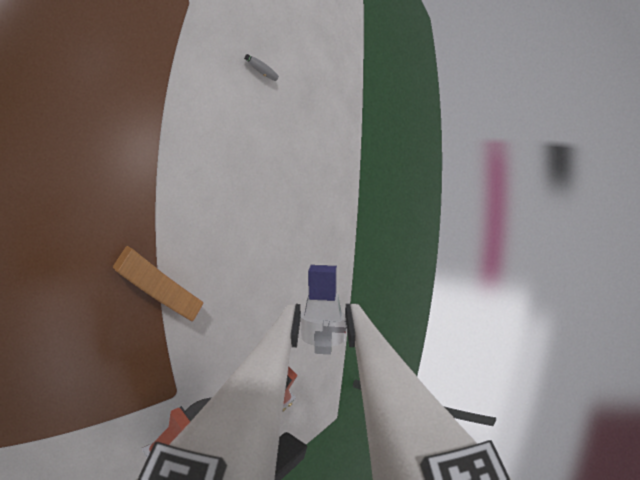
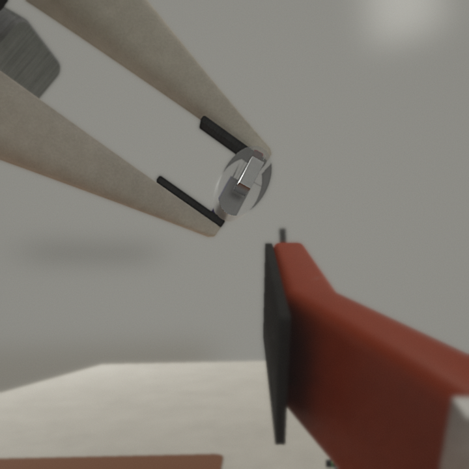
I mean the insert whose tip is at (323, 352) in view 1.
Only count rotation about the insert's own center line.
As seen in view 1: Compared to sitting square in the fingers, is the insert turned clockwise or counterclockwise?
clockwise

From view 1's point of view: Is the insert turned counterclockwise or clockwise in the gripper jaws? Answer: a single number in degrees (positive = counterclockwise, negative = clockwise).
-7
